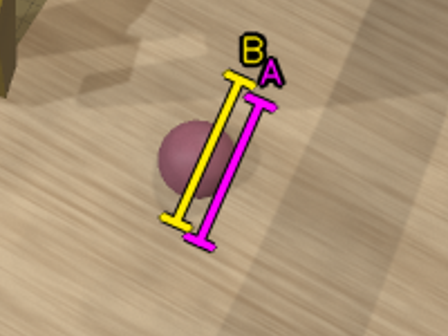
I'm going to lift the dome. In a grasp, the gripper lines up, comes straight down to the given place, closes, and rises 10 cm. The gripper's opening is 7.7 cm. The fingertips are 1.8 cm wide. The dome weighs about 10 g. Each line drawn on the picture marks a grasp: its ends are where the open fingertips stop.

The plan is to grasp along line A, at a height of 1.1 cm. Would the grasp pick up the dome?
No
